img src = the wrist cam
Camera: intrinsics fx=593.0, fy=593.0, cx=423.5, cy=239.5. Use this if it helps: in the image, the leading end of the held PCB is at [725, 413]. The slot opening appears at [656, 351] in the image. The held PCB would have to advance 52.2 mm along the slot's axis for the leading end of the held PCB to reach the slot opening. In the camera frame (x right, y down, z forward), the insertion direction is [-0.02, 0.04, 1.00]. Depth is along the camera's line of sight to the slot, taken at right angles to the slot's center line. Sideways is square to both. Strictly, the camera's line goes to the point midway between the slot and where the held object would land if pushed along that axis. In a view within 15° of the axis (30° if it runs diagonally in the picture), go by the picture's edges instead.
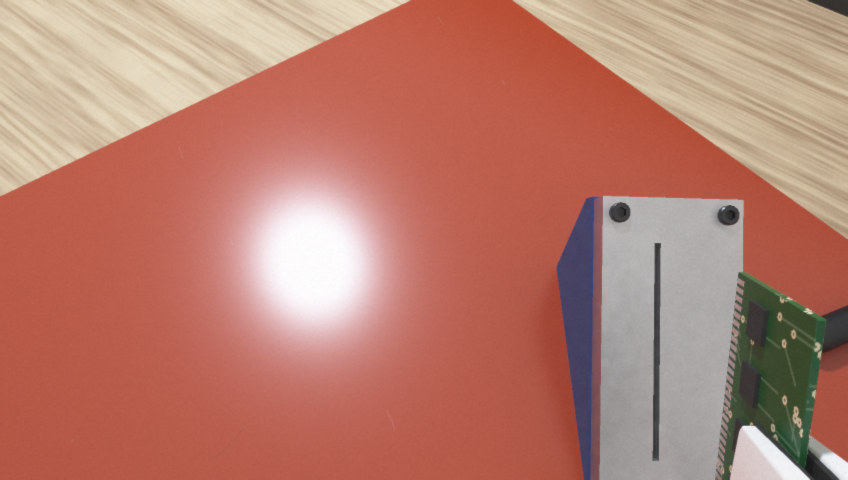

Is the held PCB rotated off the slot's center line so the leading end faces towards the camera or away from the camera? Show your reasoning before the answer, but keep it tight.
Leading end at [725, 413]
10 mm back along its center line: [742, 434]
If it were straight, that would be at [748, 424]
The difference has a component of 1.9 px towards the camera
At about 4.33 px/mm, that's 1.9 / 4.33 = 0.4 mm
Its back end leans asin(0.4 / 10) = 2° that way, so its leading end points away from the camera
Answer: away

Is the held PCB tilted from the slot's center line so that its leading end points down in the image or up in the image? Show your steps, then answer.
Leading end at [725, 413]
10 mm back along its center line: [742, 434]
If it were straight, that would be at [748, 424]
The difference has a component of 11.6 px down in the image
At about 4.36 px/mm, that's 11.6 / 4.36 = 2.7 mm
Its back end leans asin(2.7 / 10) = 16° that way, so its leading end points up in the image
Answer: up

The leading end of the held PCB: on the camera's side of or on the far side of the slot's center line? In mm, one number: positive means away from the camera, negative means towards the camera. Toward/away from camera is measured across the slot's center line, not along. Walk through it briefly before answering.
Leading end at [725, 413], slot at [656, 351]
Gap along the axis ≈ 52.2 mm
Pushed straight in, it lands at [642, 374]
Its miss has a component of 4.8 px towards the camera
Scale that way ≈ 2.98 px/mm
Offset = 4.8 / 2.98 = 1.6 mm
Answer: -1.6

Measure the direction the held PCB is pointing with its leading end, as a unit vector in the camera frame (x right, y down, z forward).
[0.12, -0.19, 0.97]

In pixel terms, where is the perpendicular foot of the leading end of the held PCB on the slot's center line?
[744, 382]
